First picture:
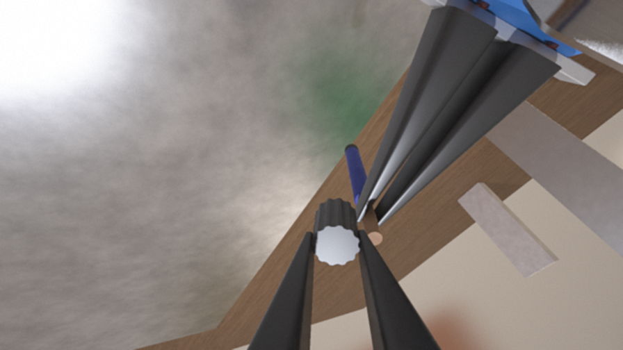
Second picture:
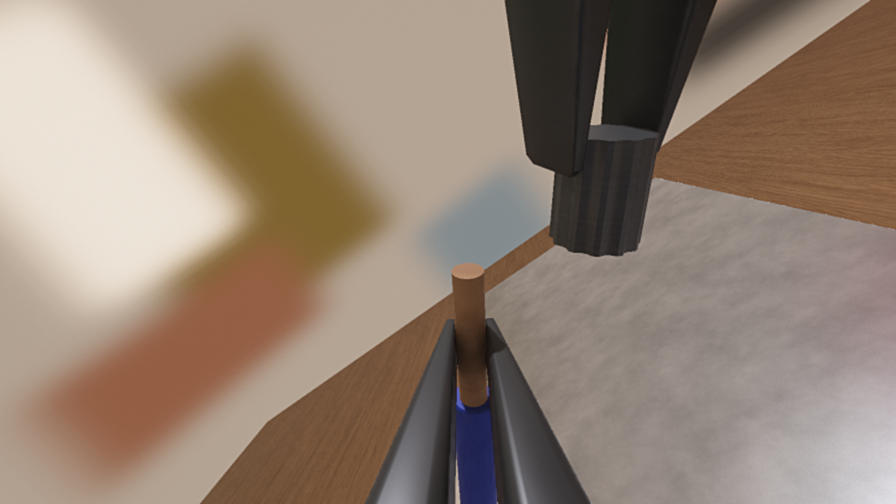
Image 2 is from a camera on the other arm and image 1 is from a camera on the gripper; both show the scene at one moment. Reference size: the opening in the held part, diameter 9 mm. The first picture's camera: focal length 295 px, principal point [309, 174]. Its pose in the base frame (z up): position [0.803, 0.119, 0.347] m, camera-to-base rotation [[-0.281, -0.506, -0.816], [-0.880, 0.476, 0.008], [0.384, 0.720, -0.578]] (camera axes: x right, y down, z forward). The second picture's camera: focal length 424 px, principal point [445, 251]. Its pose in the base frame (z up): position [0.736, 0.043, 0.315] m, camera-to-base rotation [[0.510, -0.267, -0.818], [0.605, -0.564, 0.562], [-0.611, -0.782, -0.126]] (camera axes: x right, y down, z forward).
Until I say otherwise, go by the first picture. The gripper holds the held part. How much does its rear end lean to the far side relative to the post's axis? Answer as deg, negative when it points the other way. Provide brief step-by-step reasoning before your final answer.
If it were straight, the held part would be seen about 31° from end-on
It's seen about 31° from end-on
Its rear end leans 31 - 31 = 0°
So: 0
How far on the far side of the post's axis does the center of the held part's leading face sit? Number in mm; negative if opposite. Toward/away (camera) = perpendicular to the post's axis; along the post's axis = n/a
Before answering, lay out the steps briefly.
The first picture: leading end at [335, 215], post at [374, 238]
The second picture: leading end at [593, 238], post at [467, 270]
Let g be the gap along the axis, d the offset away from the first picture's camera, and s the offset to the right in the first picture
s ≈ -17.1 mm
In the first picture it looks -14.1 mm out along the axis: 0.59 g + 0.8 d + 0.07 s = -14.1
In the second picture it looks 6.1 mm out along the axis: 0.88 g + 0.39 d - 0.29 s = 6.1
Solving: g = 12.5 mm, d = -25.4 mm
So: -25.4
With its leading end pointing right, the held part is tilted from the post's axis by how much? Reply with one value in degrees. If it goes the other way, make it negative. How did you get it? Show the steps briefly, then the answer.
Leading end at [335, 215]
20 mm back along its center line: [335, 240]
If it were straight, that would be at [337, 240]
The difference has a component of 1.9 px left
At about 2.41 px/mm, that's 1.9 / 2.41 = 0.8 mm
Its rear end leans asin(0.8 / 20) = 2° that way, so its leading end points right
So: 2
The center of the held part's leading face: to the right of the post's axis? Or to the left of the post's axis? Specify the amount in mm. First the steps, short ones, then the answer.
Leading end at [335, 215], post at [374, 238]
Gap along the axis ≈ 12.4 mm
Pushed straight on, it lands at [335, 203]
Its miss has a component of 32.6 px left
Scale that way ≈ 1.91 px/mm
Offset = 32.6 / 1.91 = 17.1 mm
So: 17.1 mm left
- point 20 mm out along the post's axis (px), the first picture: [380, 263]
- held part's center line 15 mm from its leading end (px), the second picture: [601, 173]
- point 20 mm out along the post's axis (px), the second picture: [464, 198]
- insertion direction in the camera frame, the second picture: [0.06, 0.90, 0.44]
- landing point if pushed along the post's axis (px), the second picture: [588, 285]
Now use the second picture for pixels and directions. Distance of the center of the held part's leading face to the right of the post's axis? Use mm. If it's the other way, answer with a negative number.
30.0
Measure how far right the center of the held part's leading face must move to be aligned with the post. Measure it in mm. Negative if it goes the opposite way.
-30.0
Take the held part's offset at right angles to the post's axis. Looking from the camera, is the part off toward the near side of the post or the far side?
Near side
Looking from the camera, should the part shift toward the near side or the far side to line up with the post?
Far side
